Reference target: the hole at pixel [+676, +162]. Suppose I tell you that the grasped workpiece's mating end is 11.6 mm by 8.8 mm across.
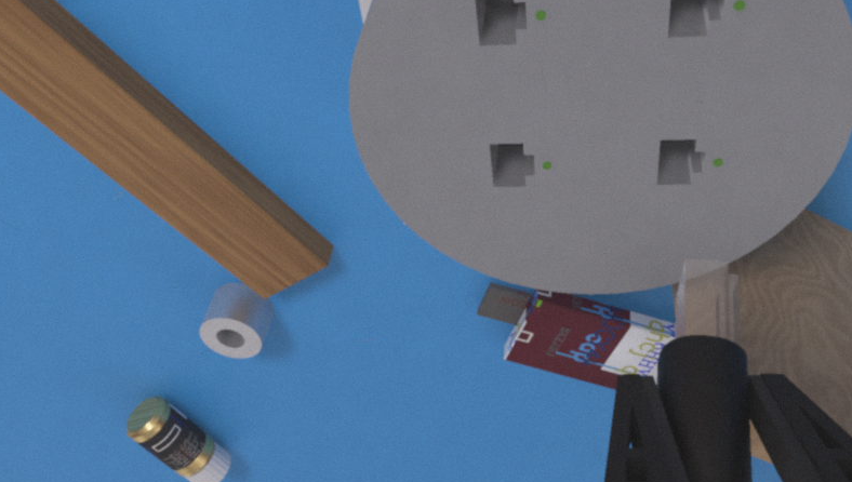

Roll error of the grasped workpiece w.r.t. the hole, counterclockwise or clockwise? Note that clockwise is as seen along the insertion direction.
Clockwise
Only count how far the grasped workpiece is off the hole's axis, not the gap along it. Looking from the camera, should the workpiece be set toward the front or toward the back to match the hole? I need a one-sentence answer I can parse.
It should be set toward the back.
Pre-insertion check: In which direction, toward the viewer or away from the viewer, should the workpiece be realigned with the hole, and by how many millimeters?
Away from the viewer, 14.0 mm
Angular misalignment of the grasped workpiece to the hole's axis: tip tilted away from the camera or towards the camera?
Towards
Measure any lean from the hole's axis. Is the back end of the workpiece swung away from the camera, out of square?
Yes
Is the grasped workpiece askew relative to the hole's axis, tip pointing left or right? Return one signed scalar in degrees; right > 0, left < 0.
5
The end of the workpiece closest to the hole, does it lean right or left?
It leans right.
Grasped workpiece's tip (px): [700, 279]
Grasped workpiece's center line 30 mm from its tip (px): [701, 447]
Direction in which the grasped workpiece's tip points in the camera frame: [0.18, -0.80, 0.57]
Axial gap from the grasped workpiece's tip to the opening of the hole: 48.2 mm
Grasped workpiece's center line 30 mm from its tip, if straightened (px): [720, 433]
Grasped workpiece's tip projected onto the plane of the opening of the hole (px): [679, 109]
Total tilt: 10 deg
